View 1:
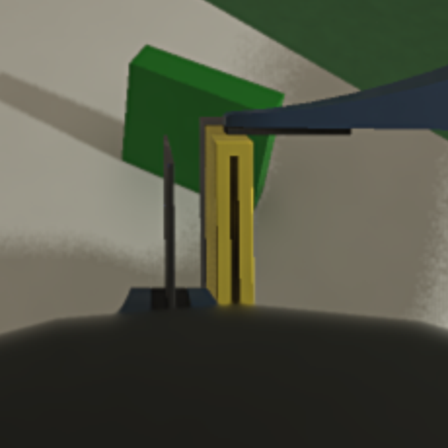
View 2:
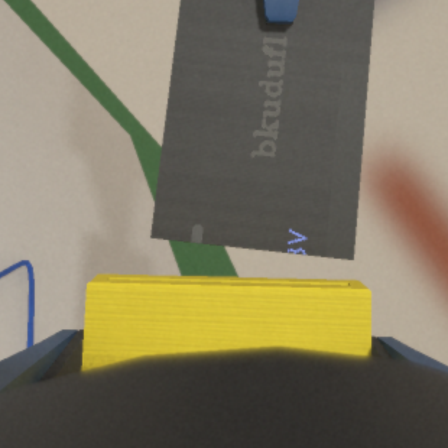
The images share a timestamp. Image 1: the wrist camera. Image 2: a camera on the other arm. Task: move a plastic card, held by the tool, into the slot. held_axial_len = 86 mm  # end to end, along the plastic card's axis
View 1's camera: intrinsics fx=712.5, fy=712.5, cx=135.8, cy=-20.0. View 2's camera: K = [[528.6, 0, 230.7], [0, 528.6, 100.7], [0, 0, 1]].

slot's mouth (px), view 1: (235, 264)
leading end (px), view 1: (165, 244)
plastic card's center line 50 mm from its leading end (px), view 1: (168, 298)
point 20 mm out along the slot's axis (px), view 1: (245, 292)
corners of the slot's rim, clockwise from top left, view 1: (229, 155), (238, 155), (241, 377), (231, 377)
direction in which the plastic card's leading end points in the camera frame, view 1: [0.03, 0.17, 0.99]
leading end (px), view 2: (252, 249)
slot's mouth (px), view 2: (229, 281)
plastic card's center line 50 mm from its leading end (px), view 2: (271, 64)
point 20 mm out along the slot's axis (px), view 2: (231, 192)
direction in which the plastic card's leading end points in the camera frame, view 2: [-0.11, 0.99, -0.12]
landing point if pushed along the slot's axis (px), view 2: (251, 266)
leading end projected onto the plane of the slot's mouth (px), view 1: (165, 239)

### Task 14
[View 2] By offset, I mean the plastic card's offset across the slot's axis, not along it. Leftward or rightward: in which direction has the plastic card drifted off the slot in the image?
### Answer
Rightward

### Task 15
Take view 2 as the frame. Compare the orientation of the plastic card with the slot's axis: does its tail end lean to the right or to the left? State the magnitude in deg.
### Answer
right, 4.7°

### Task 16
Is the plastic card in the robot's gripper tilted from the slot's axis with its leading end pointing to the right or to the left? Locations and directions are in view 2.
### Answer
left

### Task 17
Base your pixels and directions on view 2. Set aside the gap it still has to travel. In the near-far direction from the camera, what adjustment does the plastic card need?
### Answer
Move it nearer the camera.

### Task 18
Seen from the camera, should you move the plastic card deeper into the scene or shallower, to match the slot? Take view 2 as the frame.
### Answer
Shallower

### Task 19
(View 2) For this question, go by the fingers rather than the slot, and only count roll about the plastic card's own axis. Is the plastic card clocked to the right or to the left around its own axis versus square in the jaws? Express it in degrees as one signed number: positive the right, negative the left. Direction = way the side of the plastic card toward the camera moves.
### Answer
0.0
